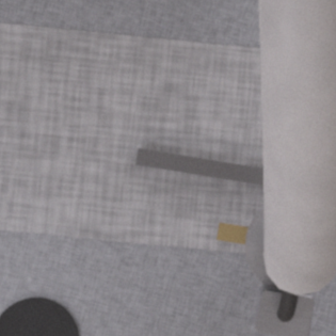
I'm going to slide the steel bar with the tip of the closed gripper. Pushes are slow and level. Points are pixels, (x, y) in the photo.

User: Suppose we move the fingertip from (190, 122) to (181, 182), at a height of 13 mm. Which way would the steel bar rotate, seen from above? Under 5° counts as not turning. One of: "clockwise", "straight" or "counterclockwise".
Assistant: counterclockwise
